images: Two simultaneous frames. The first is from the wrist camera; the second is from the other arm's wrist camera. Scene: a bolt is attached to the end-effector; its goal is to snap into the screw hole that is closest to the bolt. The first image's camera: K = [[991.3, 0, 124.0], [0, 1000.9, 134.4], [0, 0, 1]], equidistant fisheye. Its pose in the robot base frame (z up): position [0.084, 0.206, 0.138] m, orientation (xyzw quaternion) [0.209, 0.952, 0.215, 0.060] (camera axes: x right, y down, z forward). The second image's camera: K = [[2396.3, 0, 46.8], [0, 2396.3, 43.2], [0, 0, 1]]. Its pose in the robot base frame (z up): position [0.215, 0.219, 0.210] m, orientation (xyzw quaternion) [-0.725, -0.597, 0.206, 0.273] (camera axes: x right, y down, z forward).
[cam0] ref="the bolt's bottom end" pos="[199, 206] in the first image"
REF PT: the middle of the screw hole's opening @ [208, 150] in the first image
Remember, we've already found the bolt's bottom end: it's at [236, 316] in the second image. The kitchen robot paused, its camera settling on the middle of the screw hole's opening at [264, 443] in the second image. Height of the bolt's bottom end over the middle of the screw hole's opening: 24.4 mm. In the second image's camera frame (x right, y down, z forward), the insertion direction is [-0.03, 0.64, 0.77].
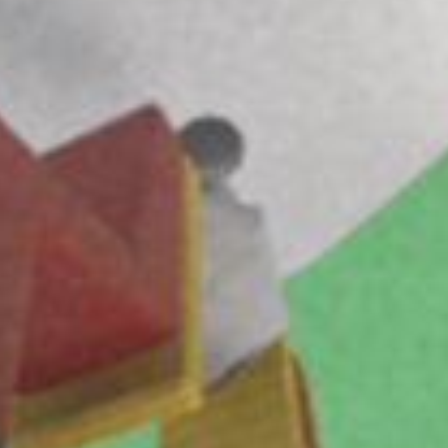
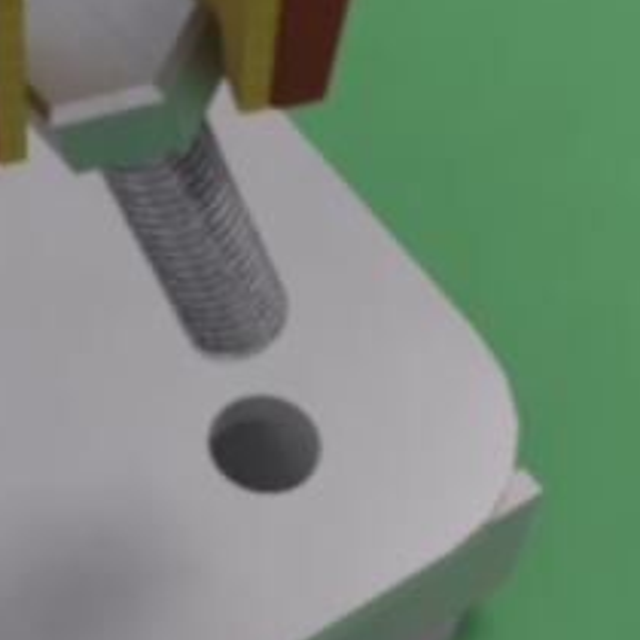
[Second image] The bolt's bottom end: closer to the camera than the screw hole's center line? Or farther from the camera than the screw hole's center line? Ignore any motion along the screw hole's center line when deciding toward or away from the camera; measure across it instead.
Closer

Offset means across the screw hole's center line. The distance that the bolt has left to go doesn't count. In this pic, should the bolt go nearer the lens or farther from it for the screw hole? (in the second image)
Farther

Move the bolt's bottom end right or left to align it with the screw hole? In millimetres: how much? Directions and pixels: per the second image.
Right, 4.6 mm

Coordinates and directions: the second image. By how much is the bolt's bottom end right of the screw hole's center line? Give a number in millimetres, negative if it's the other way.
-4.6

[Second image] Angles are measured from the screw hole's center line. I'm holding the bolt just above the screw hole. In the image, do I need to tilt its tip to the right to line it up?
No

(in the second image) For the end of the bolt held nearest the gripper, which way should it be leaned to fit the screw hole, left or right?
right
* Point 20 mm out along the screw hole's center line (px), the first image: [216, 219]
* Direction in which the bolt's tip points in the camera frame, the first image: [0.10, -0.11, 0.99]
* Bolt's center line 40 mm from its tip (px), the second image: [103, 41]
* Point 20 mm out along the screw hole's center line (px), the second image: [286, 330]
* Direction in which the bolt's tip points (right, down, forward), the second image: [0.31, 0.61, 0.73]
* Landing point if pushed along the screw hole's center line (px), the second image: [213, 456]
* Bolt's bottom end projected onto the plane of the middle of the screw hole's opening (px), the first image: [191, 121]

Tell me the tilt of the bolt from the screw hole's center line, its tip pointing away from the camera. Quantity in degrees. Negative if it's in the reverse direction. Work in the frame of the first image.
20

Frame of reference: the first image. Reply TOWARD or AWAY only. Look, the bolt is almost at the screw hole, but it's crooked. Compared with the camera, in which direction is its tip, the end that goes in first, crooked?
AWAY
